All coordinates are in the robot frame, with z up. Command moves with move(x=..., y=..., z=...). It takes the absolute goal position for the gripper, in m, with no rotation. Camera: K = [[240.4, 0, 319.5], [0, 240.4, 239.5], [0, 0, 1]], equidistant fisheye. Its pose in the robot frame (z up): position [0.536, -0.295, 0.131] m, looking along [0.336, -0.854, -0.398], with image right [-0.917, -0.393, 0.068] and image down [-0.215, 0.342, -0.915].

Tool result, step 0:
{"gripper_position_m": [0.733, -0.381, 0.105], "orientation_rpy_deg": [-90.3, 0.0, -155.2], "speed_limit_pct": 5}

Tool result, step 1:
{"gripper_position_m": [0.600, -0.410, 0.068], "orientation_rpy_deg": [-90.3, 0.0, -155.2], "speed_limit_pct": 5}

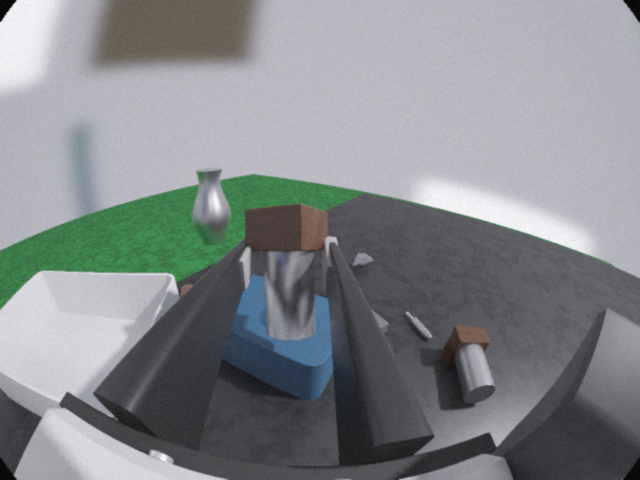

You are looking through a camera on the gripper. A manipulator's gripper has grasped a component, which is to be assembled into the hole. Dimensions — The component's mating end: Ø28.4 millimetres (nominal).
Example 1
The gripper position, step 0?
[0.733, -0.381, 0.105]
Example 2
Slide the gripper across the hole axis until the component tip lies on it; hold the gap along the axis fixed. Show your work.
Now at [0.600, -0.410, 0.068]
Move by [0.028, -0.031, 0.000]
x: 0.600 + 0.028 = 0.628
y: -0.410 - 0.031 = -0.441
z: 0.068 + 0.000 = 0.068
=> move(x=0.628, y=-0.441, z=0.068)
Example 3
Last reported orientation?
[-90.3, 0.0, -155.2]
